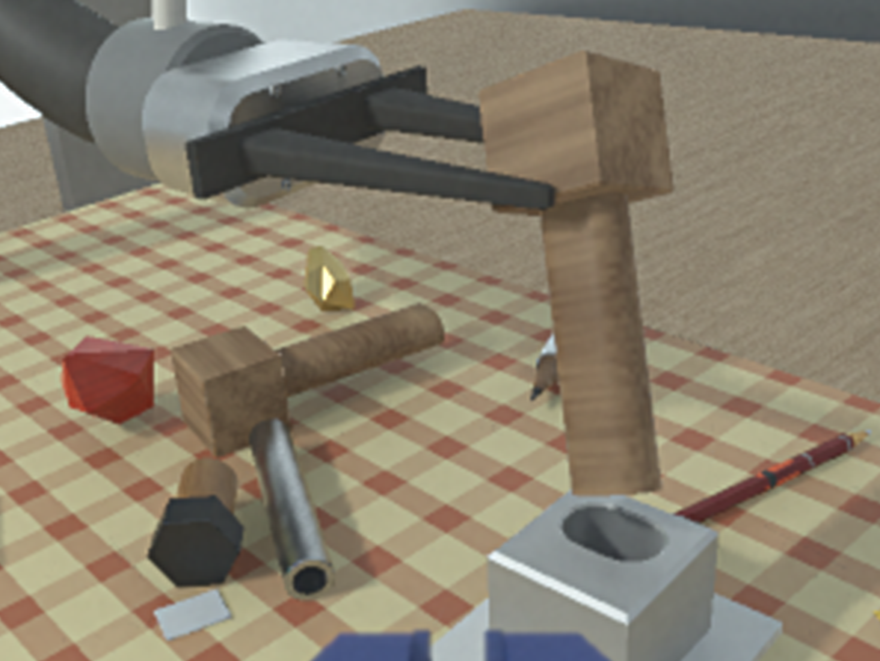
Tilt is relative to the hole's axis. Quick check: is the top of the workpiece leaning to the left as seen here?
Yes.
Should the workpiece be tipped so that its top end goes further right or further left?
right
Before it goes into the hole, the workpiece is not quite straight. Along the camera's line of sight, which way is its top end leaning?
Away from the camera
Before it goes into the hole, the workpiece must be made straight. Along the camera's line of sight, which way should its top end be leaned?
Toward the camera
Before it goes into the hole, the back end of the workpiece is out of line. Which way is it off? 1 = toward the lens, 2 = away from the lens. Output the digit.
2
